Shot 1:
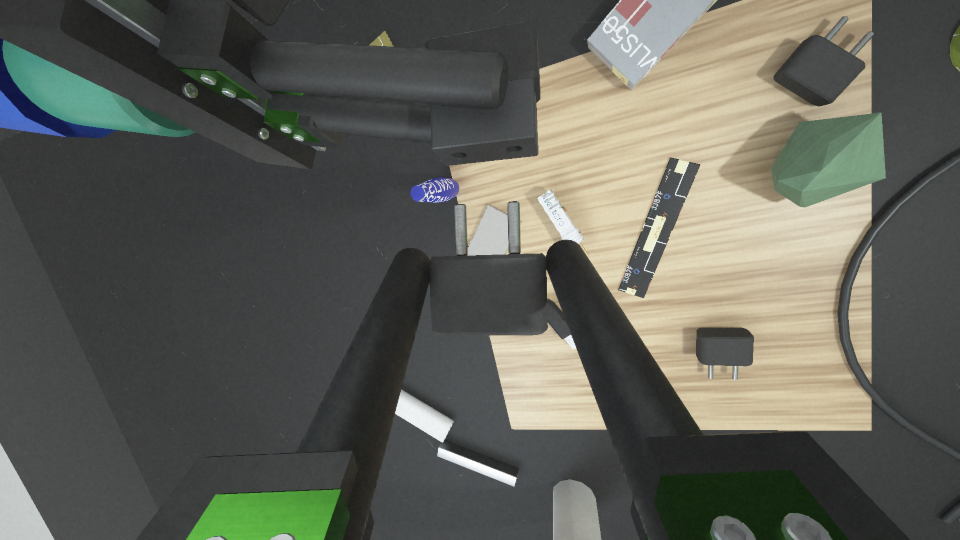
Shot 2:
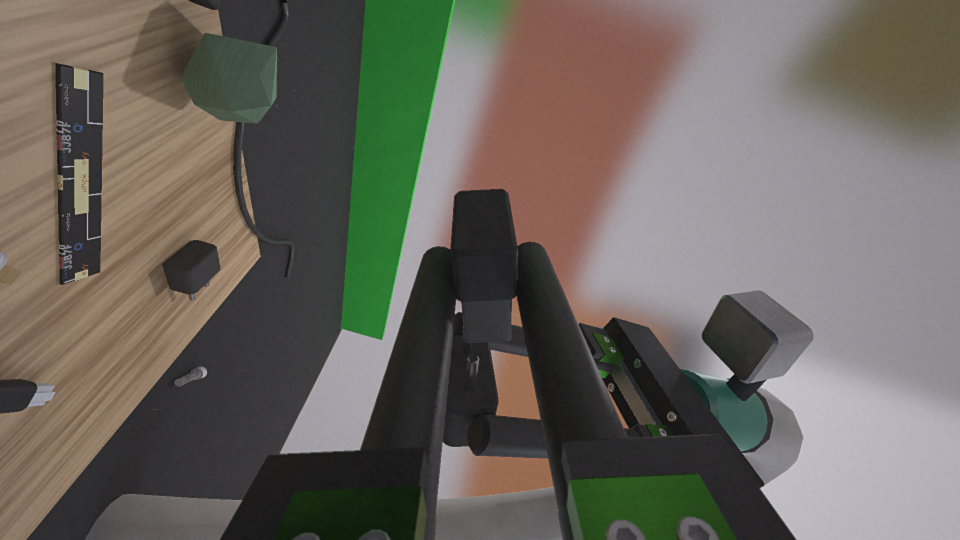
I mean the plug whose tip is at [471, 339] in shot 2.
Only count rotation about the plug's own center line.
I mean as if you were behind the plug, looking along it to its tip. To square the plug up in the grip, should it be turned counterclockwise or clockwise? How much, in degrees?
clockwise, 6°
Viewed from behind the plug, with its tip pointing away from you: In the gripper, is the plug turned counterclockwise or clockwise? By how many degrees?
counterclockwise, 6°
